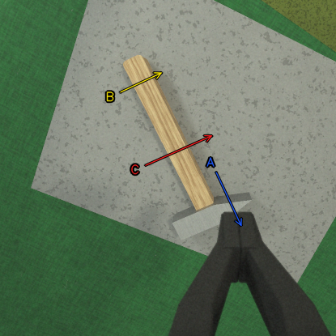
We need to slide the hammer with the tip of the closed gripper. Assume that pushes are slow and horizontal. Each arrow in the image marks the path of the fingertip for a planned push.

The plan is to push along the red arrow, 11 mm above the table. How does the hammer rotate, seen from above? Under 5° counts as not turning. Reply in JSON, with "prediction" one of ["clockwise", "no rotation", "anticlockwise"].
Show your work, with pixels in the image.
The push goes from [145, 165] to [211, 135].
In the image, it goes mostly right.
The center of mass is at [203, 206].
The push's line passes above the center of mass.
Pushing right, above the center of mass, turns it clockwise.
Answer: {"prediction": "clockwise"}
